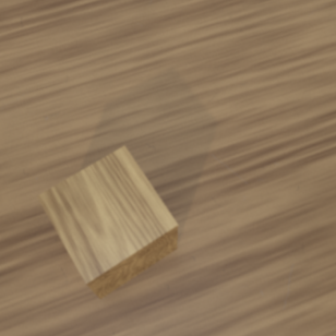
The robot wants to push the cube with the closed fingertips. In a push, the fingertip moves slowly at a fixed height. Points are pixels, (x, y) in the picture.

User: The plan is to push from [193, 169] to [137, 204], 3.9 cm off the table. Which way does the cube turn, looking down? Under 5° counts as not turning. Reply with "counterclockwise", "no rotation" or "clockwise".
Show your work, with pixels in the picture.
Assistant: In the picture, it goes mostly left.
The center of mass is at [112, 224]. Projected to the push's height, it's at [110, 220].
The push's line passes through the center of mass.
Pushing left, through the center of mass, slides it with almost no turn.
Answer: no rotation
